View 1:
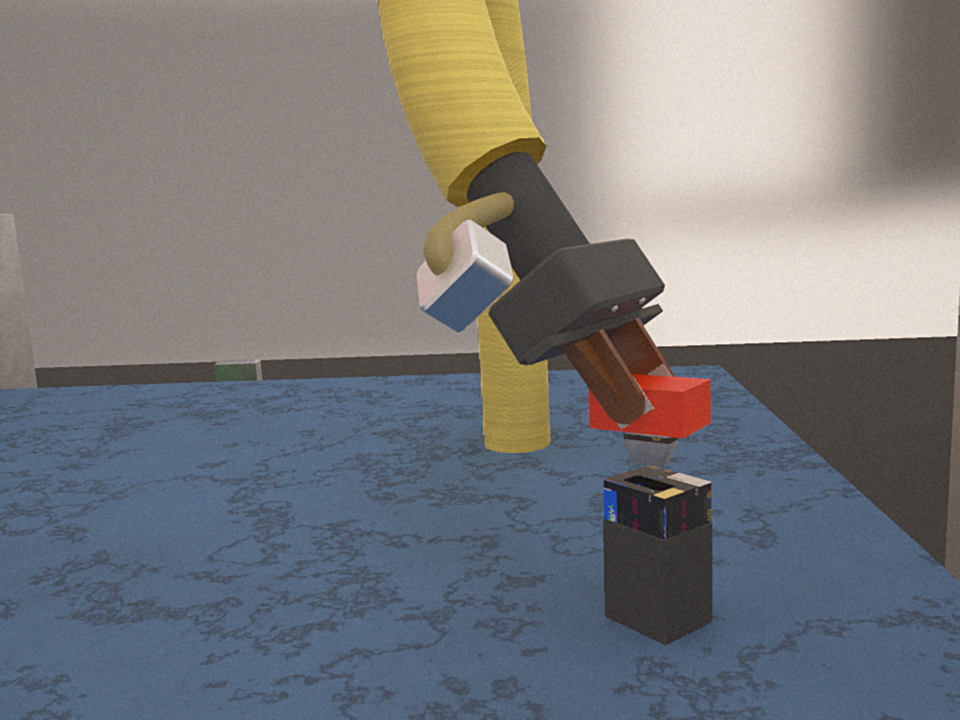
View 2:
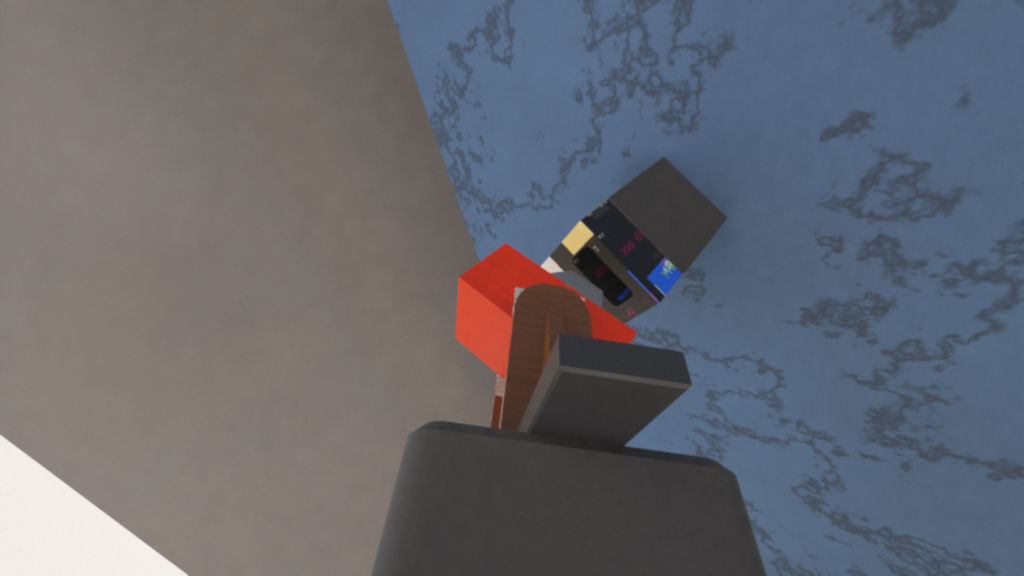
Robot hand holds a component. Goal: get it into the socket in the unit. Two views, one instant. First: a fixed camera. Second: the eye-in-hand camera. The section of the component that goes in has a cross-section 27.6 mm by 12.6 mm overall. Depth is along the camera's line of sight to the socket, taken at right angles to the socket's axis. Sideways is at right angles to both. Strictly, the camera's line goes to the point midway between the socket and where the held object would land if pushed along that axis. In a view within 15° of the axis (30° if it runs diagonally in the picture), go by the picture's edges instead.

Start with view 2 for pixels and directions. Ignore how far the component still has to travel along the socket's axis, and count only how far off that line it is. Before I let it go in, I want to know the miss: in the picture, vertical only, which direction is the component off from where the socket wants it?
Up

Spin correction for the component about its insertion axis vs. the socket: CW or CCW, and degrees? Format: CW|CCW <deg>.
CW 17

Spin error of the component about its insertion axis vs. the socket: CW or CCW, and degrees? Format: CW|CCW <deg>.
CCW 17
